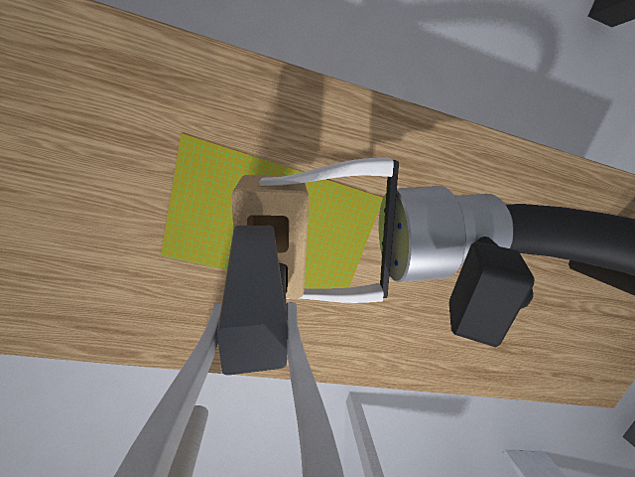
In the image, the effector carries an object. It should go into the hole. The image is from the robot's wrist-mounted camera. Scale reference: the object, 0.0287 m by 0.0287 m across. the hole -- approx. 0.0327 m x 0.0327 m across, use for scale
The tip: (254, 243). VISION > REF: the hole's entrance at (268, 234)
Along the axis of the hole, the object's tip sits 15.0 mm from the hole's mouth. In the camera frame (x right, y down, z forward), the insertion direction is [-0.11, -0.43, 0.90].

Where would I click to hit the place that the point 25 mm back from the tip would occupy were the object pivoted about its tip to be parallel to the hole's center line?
(250, 259)

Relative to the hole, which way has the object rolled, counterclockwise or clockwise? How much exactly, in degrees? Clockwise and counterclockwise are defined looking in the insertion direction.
0.0 degrees

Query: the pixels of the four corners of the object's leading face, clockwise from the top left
(233, 225), (273, 225), (273, 258), (235, 260)

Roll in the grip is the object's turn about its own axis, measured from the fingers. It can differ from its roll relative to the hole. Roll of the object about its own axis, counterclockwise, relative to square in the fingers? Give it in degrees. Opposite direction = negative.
-0.1

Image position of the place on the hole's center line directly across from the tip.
(267, 242)

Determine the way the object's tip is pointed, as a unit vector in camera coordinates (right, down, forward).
[-0.20, -0.46, 0.87]

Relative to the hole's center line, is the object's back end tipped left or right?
Right

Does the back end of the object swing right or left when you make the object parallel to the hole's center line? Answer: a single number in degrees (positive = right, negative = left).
-5.6

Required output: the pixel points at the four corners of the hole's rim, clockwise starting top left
(246, 214), (289, 215), (288, 252), (248, 252)

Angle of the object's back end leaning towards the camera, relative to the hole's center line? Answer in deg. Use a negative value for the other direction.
-1.2

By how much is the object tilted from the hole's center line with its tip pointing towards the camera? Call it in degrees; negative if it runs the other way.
1.2
